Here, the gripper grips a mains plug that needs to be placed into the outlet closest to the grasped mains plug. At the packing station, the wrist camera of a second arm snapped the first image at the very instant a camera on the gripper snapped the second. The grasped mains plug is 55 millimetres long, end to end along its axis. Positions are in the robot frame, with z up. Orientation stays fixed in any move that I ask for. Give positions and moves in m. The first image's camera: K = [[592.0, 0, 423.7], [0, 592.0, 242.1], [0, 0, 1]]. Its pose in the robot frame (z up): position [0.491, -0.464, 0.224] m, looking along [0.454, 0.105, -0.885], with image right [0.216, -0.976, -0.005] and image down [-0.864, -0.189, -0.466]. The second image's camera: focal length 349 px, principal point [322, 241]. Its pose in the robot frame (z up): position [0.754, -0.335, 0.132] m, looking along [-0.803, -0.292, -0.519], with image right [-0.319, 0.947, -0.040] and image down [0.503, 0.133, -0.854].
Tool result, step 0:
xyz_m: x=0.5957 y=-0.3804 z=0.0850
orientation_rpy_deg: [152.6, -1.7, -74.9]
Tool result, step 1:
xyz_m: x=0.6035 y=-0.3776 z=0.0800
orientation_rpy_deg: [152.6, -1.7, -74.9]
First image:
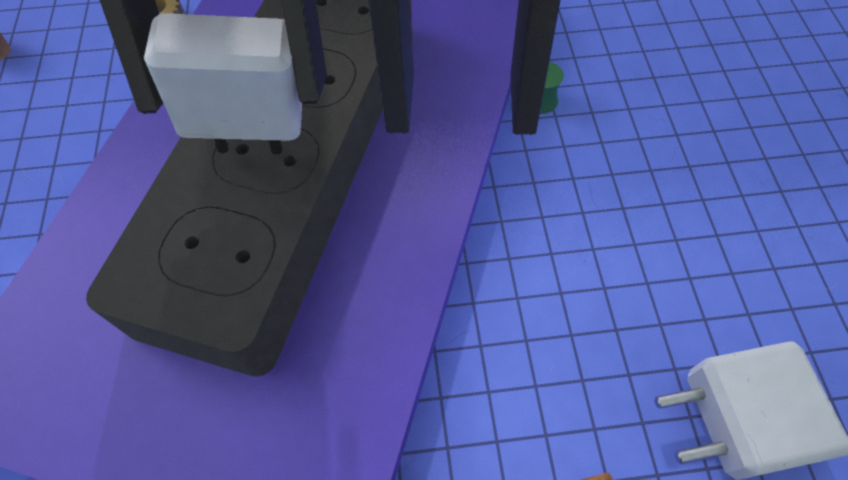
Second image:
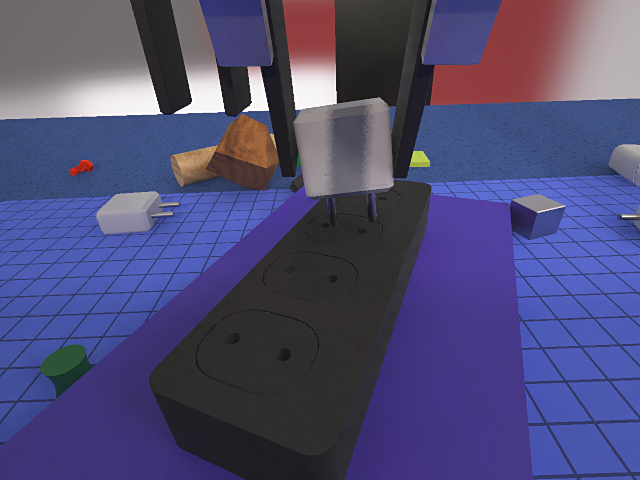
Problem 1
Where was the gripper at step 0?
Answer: x=0.5957 y=-0.3804 z=0.0850
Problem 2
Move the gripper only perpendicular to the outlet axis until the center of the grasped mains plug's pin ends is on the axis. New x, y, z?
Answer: x=0.6046 y=-0.3825 z=0.0800
